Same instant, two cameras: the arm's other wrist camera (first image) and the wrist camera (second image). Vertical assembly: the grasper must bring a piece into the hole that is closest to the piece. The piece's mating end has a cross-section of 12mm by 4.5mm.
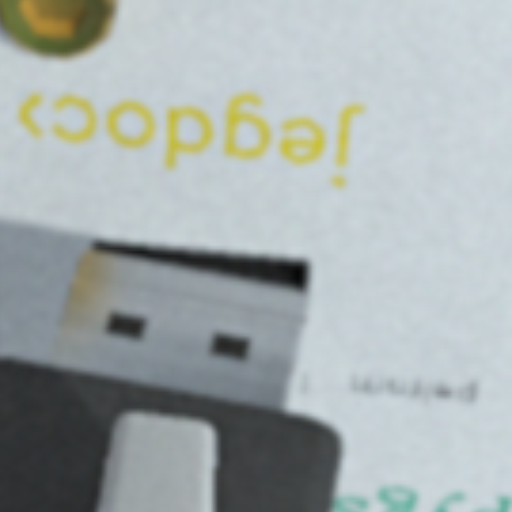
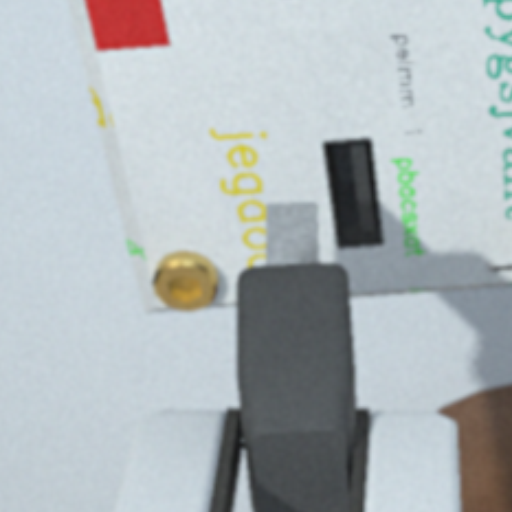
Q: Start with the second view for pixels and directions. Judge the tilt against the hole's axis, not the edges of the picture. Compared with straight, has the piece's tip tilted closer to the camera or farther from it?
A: Closer to the camera.
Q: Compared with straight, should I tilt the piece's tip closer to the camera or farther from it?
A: Farther from the camera.
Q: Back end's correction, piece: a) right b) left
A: b
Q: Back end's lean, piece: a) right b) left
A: a
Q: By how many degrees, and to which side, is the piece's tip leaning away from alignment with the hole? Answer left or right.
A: 4 degrees, left
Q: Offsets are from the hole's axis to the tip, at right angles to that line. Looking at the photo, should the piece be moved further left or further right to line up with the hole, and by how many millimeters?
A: Further right, 5 mm
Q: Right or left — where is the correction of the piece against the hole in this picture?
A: Right
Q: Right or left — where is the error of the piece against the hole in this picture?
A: Left
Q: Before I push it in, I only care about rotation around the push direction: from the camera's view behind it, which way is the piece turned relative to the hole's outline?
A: Clockwise
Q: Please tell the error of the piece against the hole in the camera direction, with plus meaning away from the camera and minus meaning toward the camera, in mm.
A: +1 mm
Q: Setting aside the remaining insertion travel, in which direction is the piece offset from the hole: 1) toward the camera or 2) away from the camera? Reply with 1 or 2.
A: 2
